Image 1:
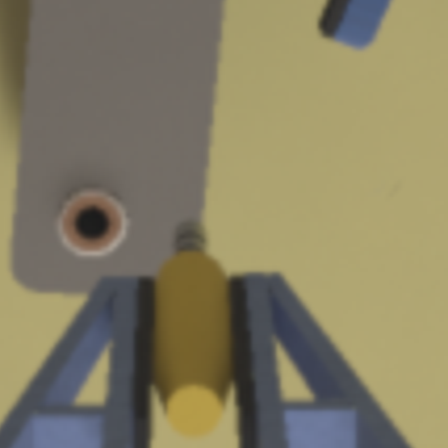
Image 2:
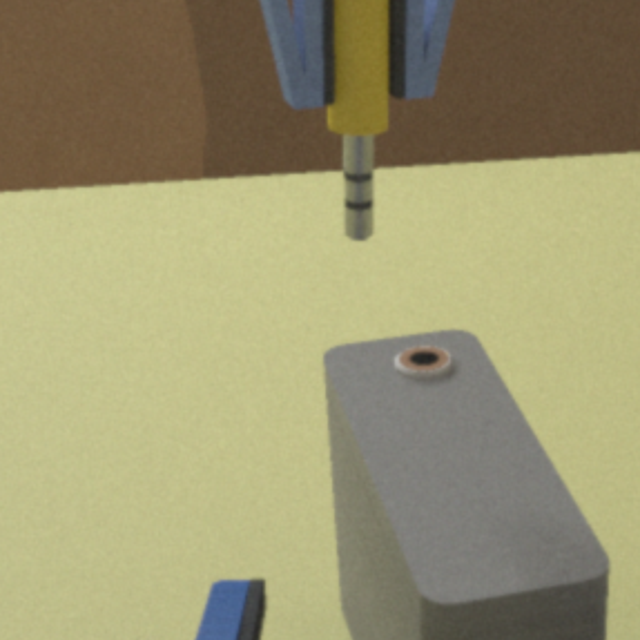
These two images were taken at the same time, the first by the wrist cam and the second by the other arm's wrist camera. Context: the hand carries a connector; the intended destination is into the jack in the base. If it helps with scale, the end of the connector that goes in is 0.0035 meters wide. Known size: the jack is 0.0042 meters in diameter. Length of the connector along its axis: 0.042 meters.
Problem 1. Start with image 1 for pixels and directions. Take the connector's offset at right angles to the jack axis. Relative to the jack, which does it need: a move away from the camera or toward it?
away
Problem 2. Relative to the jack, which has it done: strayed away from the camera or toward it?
toward
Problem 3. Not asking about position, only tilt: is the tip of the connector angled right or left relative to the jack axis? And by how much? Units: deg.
Right, 3 degrees
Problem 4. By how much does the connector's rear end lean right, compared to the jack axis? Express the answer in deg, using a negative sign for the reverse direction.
-3
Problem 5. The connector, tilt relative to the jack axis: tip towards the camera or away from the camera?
Towards
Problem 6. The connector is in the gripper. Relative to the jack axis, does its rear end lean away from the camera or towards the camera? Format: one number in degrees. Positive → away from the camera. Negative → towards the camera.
2
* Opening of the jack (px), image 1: [92, 223]
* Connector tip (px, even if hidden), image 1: [190, 234]
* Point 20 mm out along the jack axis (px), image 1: [94, 282]
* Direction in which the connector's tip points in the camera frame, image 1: [-0.01, -0.17, 0.98]
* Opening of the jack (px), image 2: [424, 358]
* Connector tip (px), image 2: [358, 237]
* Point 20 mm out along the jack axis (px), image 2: [419, 222]
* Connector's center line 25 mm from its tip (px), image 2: [357, 33]
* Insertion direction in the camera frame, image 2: [0.02, 0.83, 0.56]
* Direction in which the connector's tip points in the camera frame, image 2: [-0.03, 0.86, 0.52]
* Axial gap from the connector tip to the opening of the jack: 22.0 mm
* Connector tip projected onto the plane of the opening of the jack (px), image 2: [367, 392]
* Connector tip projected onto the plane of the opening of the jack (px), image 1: [178, 173]
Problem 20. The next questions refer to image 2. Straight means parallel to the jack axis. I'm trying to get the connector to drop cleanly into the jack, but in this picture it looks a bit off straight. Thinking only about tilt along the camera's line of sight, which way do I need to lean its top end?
Toward the camera
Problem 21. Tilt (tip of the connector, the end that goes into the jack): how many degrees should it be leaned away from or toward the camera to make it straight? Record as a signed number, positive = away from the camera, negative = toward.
3°
